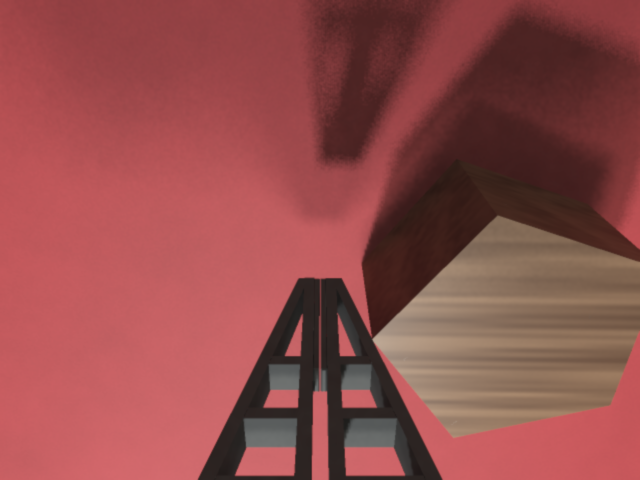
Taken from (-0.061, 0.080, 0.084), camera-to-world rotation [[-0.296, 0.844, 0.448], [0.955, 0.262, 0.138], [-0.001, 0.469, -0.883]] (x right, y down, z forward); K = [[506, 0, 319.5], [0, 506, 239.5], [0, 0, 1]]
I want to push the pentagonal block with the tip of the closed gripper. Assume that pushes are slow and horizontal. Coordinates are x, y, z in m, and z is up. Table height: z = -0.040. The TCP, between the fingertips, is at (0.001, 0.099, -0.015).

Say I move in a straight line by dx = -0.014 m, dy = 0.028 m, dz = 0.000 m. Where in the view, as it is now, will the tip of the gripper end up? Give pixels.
(454, 268)

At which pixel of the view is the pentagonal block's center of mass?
(494, 298)

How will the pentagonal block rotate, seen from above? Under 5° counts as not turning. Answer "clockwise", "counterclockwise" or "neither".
clockwise

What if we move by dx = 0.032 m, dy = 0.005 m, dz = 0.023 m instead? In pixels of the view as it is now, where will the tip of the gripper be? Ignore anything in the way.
(298, 468)
